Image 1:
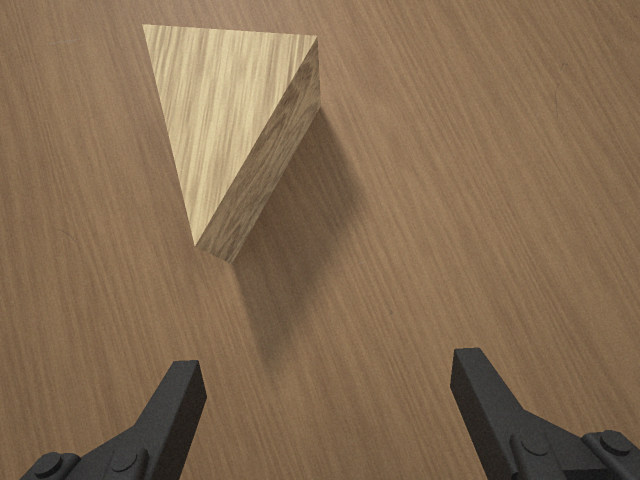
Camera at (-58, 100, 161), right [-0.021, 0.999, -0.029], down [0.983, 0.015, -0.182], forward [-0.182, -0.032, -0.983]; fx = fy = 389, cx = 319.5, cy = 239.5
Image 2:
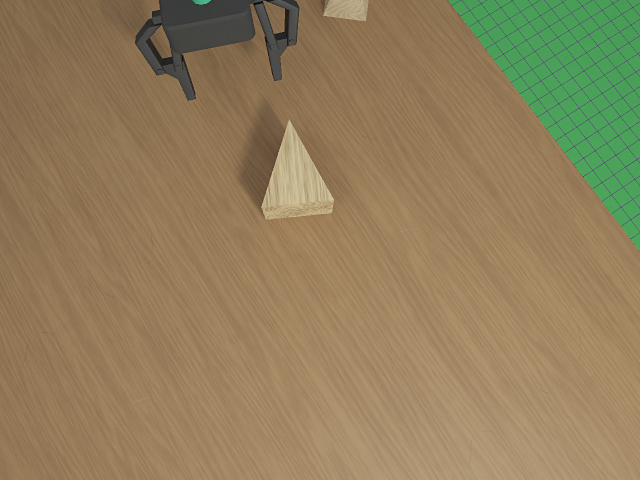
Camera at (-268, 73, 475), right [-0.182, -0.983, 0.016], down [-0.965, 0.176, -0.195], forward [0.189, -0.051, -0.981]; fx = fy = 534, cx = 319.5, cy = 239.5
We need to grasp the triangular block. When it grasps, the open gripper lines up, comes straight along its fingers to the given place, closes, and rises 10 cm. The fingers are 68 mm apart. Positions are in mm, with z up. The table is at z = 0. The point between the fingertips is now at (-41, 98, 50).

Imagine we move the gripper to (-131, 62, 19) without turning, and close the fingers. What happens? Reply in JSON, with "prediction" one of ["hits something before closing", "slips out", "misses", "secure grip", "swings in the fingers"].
{"prediction": "secure grip"}
